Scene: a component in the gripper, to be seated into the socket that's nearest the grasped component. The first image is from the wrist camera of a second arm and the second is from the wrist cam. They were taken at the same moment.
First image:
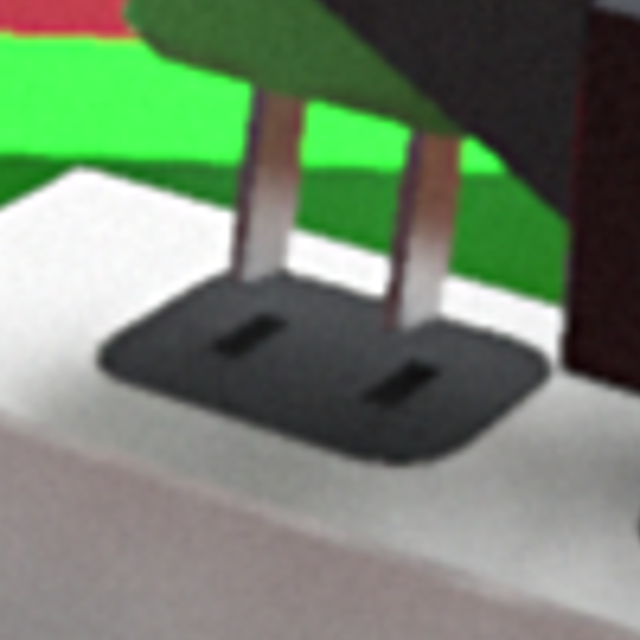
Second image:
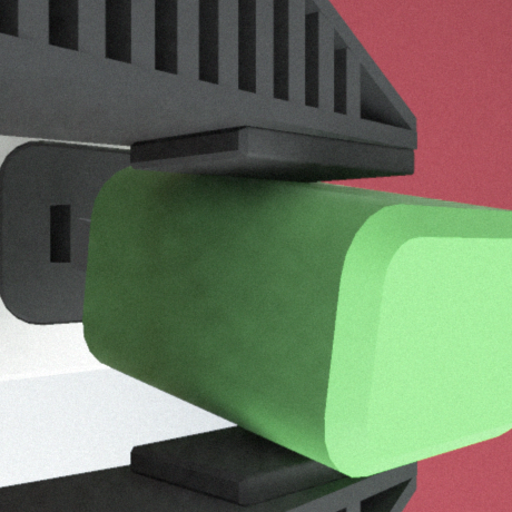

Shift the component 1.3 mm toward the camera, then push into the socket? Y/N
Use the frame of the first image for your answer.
No. Tilt the component's rear end 4.7° left and 7.6° toward the camera, pivoting on its leading end. Then make that move, and guide it straight in.

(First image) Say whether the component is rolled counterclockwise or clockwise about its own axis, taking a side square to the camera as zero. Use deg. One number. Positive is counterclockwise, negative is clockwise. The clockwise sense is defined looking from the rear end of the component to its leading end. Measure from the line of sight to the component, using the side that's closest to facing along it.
-28.3

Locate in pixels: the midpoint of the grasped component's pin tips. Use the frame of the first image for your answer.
(332, 301)

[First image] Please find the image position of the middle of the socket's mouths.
(324, 359)

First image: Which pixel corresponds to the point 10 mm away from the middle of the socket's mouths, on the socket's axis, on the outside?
(330, 228)

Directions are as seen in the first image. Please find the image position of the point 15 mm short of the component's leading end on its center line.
(359, 95)

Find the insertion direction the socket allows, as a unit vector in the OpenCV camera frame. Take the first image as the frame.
[-0.04, 0.96, 0.29]

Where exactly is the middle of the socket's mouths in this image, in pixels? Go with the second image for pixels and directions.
(105, 233)

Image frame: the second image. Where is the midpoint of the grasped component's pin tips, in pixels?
(123, 243)

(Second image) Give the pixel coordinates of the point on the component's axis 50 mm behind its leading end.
(420, 324)

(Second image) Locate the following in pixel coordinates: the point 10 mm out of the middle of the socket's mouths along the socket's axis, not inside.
(148, 232)

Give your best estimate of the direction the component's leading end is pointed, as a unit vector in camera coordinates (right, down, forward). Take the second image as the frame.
[-0.75, -0.16, 0.64]

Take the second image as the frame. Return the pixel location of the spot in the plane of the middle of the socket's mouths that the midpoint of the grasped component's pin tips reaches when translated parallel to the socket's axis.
(107, 243)

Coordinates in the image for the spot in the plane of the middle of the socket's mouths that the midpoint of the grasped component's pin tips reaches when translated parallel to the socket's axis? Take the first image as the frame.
(329, 351)
